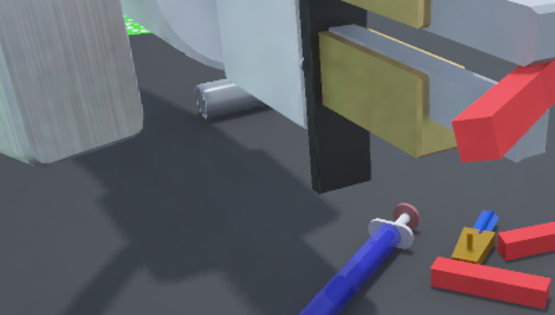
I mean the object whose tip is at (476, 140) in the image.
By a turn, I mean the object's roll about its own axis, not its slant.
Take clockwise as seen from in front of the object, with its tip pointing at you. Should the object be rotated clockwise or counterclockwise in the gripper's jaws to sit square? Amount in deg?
clockwise, 17 degrees
